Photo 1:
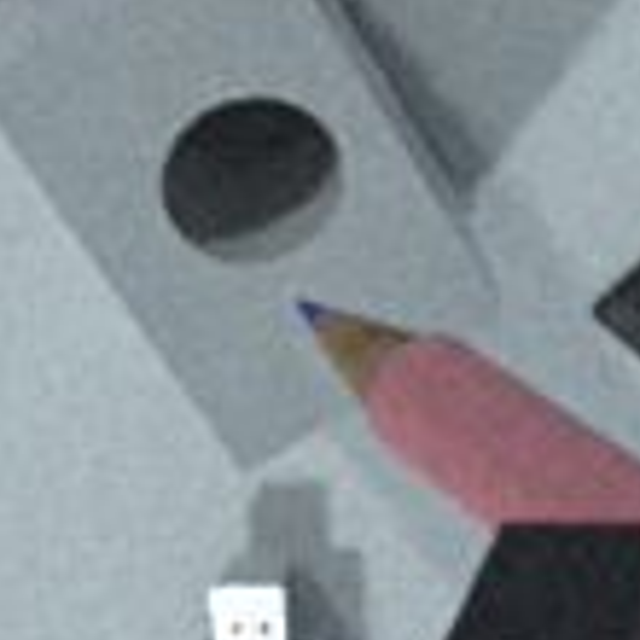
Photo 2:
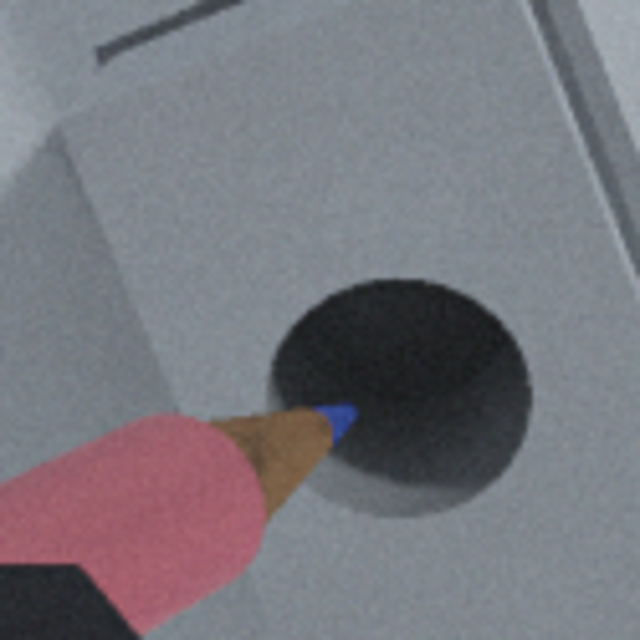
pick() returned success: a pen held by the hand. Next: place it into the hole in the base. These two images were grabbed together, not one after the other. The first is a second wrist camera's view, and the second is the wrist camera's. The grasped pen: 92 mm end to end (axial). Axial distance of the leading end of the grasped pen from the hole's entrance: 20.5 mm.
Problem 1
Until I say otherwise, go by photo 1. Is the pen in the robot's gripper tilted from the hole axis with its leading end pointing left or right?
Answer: Left

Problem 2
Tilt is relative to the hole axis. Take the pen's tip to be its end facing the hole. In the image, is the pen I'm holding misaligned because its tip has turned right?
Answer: No

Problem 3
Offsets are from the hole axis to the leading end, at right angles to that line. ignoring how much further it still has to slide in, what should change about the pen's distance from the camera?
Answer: make it closer

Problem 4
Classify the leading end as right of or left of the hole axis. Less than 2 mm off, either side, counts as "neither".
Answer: Right

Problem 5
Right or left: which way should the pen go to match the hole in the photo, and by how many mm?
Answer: Left, 2.6 mm
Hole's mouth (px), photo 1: [253, 180]
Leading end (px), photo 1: [301, 304]
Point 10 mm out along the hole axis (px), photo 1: [258, 217]
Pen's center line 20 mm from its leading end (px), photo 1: [409, 383]
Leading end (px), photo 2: [348, 412]
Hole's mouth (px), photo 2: [396, 400]
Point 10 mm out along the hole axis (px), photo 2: [393, 441]
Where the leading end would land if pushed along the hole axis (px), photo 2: [358, 330]
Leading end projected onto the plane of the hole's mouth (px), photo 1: [287, 221]
